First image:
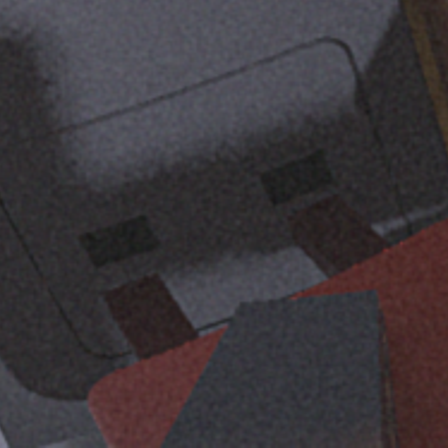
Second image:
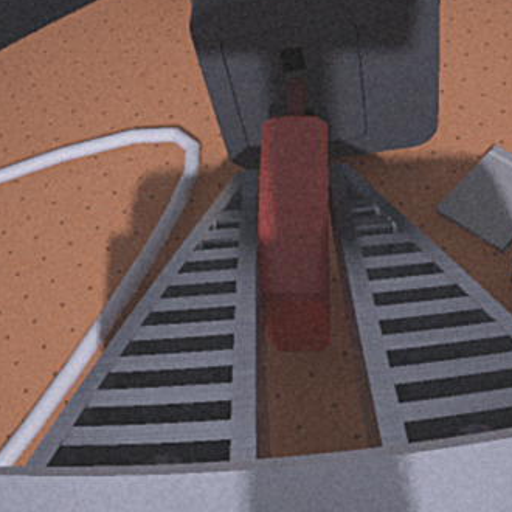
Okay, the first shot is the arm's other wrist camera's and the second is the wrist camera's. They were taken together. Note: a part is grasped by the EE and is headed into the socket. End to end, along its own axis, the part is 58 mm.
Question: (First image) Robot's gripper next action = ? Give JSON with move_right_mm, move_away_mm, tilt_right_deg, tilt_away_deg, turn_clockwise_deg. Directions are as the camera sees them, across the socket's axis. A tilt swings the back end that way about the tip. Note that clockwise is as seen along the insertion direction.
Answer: {"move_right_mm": 0.2, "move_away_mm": -0.5, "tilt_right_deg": -11, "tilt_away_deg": -5, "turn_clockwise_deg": -5}

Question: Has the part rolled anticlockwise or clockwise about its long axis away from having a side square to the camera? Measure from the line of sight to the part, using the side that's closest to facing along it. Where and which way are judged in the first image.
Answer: Clockwise
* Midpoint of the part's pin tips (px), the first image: (224,254)
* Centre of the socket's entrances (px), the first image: (211,213)
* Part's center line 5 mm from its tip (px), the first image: (245,279)
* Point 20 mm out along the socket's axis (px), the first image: (252,318)
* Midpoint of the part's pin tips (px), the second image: (298,110)
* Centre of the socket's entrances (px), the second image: (298,91)
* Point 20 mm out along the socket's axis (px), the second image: (303,145)
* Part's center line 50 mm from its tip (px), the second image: (297,294)
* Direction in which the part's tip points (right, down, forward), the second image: [-0.03, -0.89, 0.46]
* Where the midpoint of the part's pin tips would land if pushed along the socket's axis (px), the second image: (296,91)
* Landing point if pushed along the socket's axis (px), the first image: (210,216)

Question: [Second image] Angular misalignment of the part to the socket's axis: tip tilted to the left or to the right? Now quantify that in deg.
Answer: Right, 5 deg

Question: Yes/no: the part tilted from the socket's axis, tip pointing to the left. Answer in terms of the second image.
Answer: No
